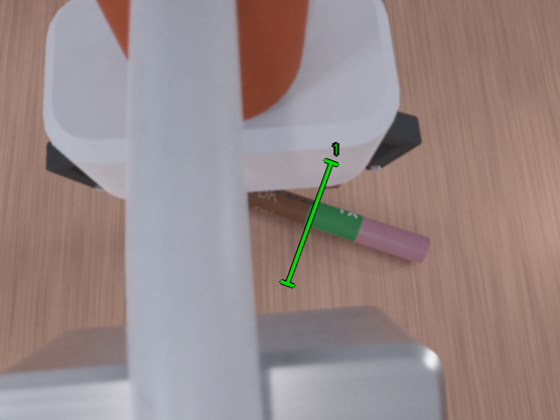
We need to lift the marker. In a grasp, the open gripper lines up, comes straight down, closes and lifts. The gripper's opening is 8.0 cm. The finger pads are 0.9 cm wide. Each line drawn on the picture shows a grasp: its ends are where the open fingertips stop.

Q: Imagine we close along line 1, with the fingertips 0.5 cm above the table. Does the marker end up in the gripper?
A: Yes.
